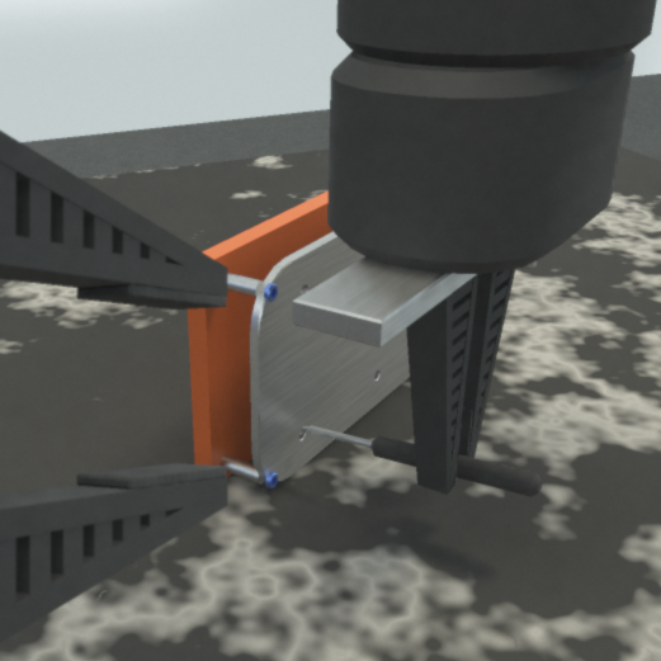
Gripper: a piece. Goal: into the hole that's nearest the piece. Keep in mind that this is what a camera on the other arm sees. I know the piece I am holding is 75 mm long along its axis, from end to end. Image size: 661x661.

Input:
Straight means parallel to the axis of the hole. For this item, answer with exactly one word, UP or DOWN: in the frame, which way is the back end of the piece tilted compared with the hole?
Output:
UP

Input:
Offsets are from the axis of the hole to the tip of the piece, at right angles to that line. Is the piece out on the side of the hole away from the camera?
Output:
No

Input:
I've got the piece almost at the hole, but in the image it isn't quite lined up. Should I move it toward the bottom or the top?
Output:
bottom

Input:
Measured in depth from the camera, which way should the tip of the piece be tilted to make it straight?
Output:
Toward the camera
